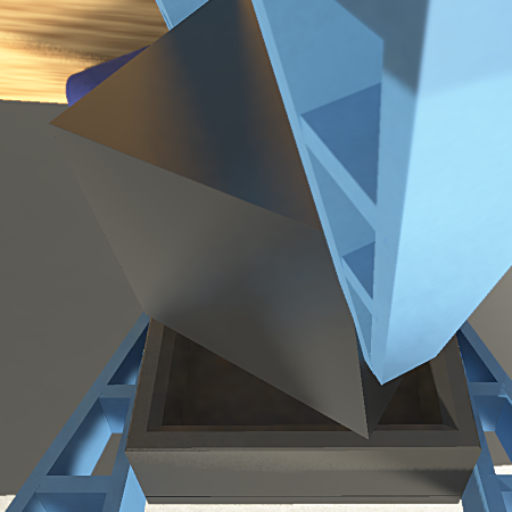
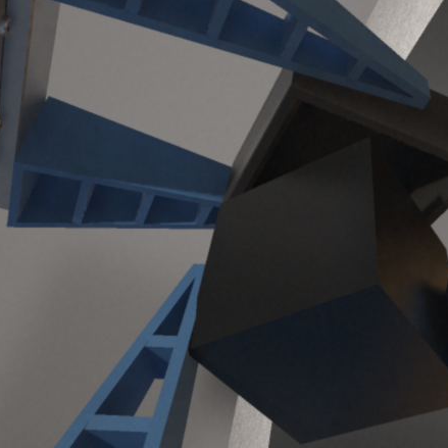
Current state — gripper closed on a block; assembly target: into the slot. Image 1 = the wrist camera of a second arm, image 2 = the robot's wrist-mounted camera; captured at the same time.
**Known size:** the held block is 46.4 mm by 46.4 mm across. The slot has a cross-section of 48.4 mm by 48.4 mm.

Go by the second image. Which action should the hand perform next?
Swing the block's tail end 3° left and 6° to the far side, pivoting on its leading end. Turn it 33° counterclockwise, as seen from its tail end. Shift the block 2 mm right and 3 mm to the near side. Then push it straight in.

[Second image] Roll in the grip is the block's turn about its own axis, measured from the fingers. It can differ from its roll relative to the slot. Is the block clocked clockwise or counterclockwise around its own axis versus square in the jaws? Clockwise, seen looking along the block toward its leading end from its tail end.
Counterclockwise

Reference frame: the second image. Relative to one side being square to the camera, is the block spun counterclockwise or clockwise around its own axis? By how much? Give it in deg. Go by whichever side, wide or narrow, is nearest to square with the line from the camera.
Counterclockwise, 31°

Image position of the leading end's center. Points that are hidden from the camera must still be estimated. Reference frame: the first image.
(317,271)

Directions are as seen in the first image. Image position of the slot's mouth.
(299,301)

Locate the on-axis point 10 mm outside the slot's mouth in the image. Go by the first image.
(299,269)

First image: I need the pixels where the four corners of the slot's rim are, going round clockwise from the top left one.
(192,213), (406,211), (444,418), (159,420)

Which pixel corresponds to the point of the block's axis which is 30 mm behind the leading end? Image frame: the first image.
(296,151)

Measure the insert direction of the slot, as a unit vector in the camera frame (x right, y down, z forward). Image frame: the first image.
[0.02, 0.73, 0.68]

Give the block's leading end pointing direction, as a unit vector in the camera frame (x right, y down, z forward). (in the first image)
[0.14, 0.73, 0.67]

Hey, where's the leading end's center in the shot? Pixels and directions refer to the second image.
(336,226)

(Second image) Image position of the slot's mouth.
(344,193)

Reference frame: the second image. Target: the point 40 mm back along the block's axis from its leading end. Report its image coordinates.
(333,354)

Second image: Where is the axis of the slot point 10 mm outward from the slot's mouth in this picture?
(342,220)

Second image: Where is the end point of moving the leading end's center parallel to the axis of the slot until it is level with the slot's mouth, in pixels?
(338,200)

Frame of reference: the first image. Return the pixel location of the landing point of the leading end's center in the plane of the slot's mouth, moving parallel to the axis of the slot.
(317,302)
